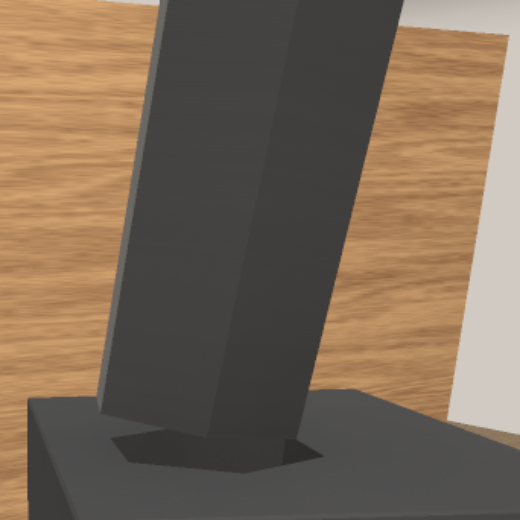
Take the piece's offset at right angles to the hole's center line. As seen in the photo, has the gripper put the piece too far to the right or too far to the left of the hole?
It has put it too far to the left.
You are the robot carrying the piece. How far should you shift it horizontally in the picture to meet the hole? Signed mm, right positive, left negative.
+4 mm
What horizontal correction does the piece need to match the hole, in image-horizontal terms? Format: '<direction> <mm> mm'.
right 4 mm
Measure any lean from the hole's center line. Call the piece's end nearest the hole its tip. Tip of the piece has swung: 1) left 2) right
1
